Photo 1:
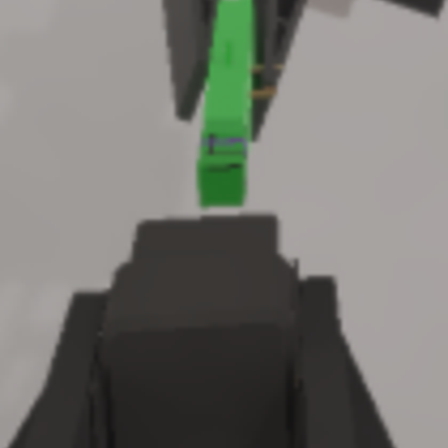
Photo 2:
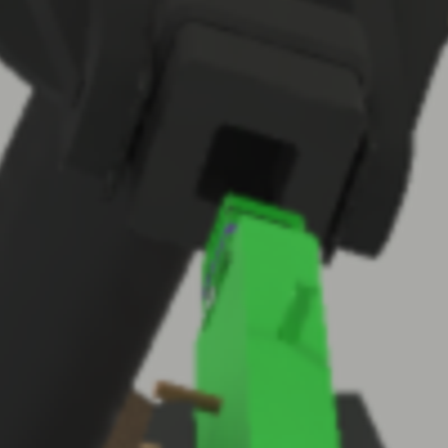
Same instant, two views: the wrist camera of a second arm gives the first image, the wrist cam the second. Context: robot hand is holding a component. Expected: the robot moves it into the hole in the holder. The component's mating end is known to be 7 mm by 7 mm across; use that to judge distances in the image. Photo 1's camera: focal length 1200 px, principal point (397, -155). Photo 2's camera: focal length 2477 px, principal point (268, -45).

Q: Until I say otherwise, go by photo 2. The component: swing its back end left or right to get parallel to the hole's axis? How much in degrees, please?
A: Right, 1°
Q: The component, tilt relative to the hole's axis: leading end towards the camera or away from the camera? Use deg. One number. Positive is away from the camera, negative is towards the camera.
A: 0
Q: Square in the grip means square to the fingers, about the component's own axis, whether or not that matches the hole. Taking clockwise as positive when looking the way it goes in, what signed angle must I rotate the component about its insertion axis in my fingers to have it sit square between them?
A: -21°
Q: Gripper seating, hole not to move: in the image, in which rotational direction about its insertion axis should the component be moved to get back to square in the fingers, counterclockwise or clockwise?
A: Counterclockwise
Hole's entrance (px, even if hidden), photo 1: (210, 278)
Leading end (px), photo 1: (221, 186)
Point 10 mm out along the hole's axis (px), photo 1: (213, 236)
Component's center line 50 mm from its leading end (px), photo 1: (234, 51)
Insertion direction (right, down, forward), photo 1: [0.10, 0.23, -0.97]
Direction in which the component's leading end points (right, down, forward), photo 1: [0.09, 0.22, -0.97]
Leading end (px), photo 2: (252, 240)
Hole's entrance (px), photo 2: (246, 172)
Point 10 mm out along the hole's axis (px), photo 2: (249, 216)
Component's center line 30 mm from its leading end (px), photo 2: (261, 410)
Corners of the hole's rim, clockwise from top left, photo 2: (218, 122), (300, 146), (273, 222), (191, 198)
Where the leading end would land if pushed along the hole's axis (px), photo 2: (245, 150)
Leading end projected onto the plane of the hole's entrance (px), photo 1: (215, 263)
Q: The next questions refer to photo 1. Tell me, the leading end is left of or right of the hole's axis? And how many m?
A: Right, 0.0005 m
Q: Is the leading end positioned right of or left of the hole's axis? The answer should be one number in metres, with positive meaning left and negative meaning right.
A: -0.0005
